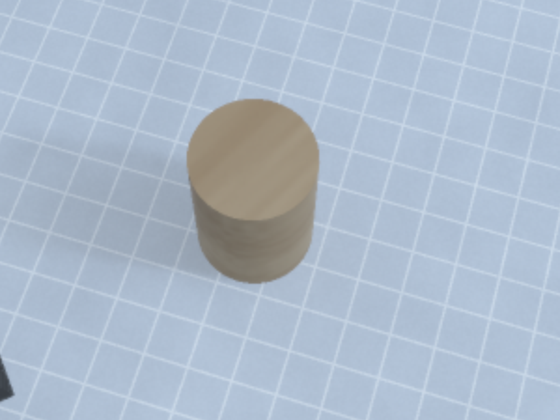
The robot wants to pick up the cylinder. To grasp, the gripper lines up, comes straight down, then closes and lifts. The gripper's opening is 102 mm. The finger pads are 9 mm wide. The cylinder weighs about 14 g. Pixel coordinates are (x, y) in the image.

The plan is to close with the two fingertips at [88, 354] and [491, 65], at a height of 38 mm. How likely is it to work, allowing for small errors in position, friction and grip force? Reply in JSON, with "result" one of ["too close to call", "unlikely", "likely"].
{"result": "too close to call"}
